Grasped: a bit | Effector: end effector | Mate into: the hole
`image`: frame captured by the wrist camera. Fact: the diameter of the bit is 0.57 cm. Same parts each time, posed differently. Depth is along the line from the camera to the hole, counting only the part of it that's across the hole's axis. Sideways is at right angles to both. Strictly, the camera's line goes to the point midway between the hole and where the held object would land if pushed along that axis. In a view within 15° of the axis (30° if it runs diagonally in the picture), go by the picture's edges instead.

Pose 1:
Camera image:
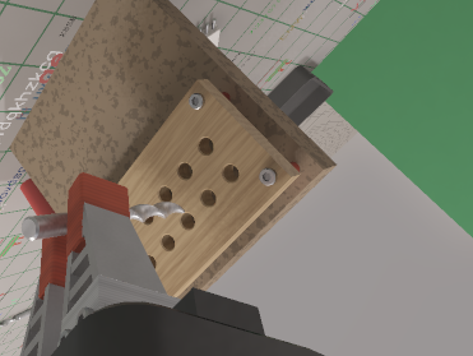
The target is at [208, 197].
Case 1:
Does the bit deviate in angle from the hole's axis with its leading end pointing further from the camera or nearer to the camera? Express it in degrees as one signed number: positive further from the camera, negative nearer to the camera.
9.0
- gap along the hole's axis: 20.2 mm

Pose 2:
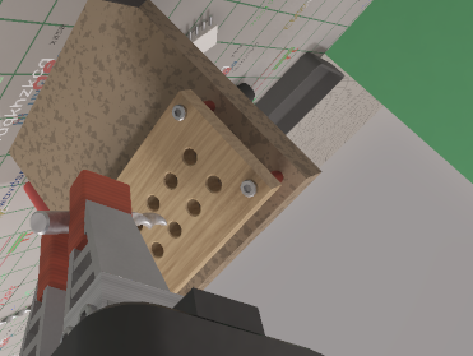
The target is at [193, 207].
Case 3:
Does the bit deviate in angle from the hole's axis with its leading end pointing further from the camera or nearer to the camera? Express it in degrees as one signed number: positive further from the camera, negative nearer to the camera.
20.6
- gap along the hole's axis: 20.1 mm

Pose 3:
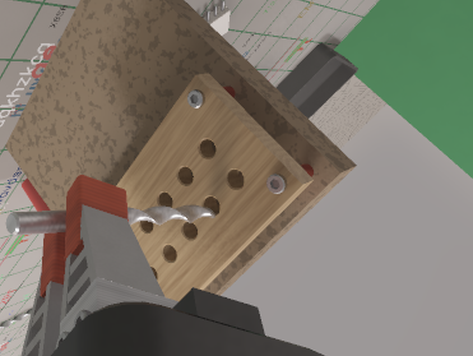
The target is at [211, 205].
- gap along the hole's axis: 2.5 mm

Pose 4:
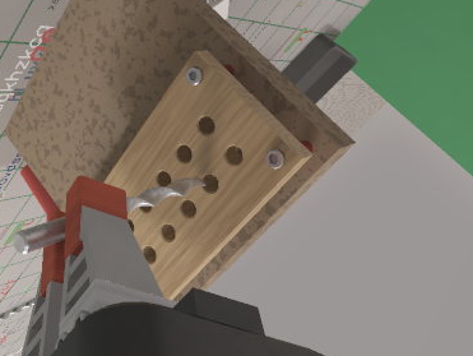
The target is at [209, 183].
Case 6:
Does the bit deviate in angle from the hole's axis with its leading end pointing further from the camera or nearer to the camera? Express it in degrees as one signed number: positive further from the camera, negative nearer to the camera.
0.0
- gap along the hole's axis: 1.2 mm

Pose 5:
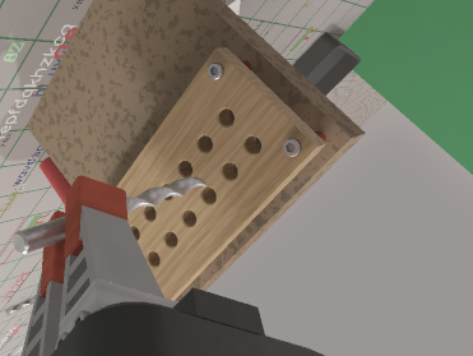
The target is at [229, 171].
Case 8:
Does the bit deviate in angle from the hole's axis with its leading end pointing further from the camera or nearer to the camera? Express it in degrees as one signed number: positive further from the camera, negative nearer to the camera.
0.0
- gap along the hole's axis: 18.9 mm

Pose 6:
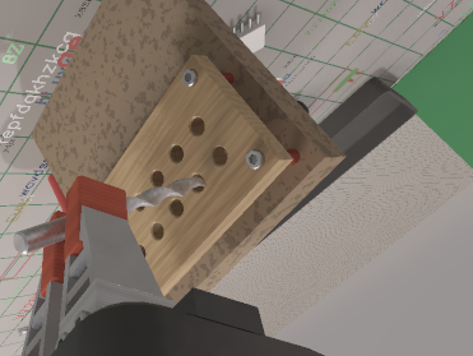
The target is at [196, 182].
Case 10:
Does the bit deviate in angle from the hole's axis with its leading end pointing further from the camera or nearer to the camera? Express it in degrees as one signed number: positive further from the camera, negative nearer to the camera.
6.1
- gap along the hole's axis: 2.2 mm

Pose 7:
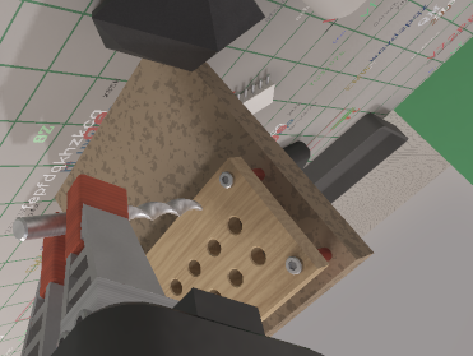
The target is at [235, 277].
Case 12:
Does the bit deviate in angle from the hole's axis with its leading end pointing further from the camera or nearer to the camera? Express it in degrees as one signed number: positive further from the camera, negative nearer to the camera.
7.4
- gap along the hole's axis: 22.4 mm

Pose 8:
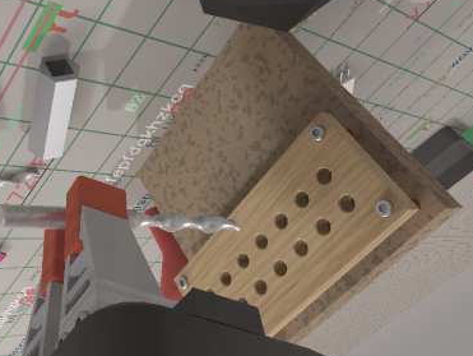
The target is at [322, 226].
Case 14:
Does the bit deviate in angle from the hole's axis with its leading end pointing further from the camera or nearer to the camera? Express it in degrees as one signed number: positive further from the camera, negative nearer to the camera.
-5.8
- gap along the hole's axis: 60.3 mm
